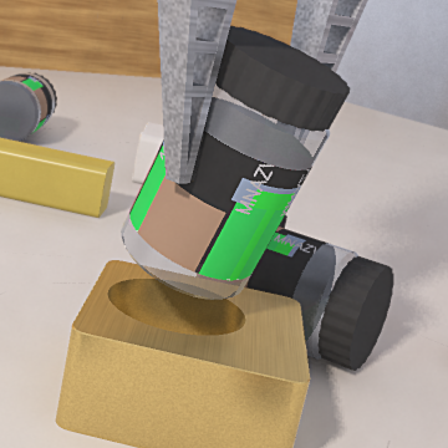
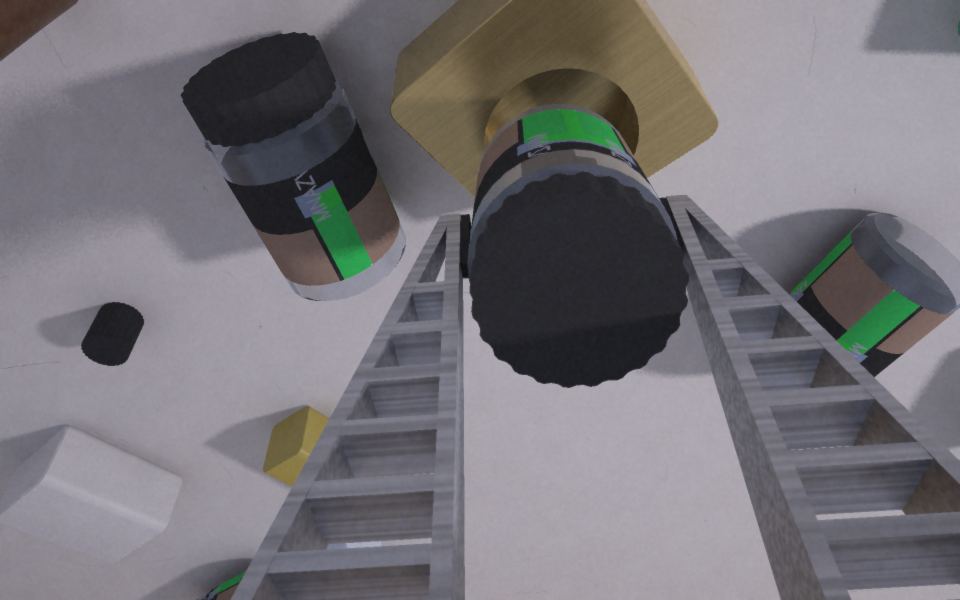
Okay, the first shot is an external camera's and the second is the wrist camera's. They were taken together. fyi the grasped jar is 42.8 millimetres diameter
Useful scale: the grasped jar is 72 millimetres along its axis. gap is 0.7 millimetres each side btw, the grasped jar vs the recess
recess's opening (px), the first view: (176,305)
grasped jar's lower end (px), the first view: (180,260)
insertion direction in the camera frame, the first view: [-0.17, 0.96, 0.24]
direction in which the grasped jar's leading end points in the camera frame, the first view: [-0.38, 0.83, 0.40]
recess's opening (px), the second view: (561,141)
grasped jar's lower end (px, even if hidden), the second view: (554,180)
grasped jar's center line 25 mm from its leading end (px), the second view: (561,211)
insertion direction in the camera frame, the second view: [-0.01, -0.69, 0.73]
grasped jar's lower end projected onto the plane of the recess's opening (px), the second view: (550,155)
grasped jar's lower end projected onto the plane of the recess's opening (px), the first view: (172,298)
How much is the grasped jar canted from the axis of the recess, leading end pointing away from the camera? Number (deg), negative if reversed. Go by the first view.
9
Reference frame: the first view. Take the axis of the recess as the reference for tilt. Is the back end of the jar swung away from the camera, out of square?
No
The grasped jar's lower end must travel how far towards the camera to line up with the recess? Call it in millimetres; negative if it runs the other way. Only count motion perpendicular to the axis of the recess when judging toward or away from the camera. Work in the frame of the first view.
5
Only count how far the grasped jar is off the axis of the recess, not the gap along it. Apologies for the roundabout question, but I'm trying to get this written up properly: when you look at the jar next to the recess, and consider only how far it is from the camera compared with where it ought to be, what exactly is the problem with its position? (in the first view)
It's too far from the camera
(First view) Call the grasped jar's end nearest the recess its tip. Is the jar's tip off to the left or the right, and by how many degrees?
The left, 14°
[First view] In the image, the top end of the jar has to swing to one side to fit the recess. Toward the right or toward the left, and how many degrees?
Toward the left, 14°
